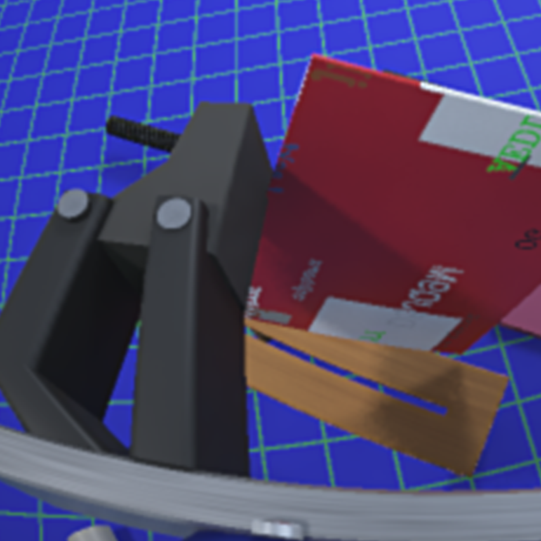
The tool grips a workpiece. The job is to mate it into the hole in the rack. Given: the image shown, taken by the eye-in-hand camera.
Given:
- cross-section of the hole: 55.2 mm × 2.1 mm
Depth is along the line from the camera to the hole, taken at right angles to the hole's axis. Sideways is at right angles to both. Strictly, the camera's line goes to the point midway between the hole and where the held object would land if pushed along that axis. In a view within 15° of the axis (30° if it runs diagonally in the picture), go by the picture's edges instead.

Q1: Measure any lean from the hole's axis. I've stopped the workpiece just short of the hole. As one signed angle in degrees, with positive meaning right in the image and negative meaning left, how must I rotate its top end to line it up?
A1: -21.3°
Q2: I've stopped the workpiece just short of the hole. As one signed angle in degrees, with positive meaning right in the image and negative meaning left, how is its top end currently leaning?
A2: 21.3°
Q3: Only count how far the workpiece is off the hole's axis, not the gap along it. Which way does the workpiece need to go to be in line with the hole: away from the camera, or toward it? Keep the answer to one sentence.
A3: It needs to go toward the camera.
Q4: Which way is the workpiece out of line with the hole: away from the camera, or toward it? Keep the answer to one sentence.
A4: It is out of line away from the camera.
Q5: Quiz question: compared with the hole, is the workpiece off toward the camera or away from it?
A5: Away from it
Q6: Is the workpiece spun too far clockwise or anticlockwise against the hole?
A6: anticlockwise
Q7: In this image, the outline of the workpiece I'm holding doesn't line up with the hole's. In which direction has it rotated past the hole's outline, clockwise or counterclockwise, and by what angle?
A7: Counterclockwise, 20.9°.
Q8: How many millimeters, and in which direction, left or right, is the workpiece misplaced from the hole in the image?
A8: 6 mm, right
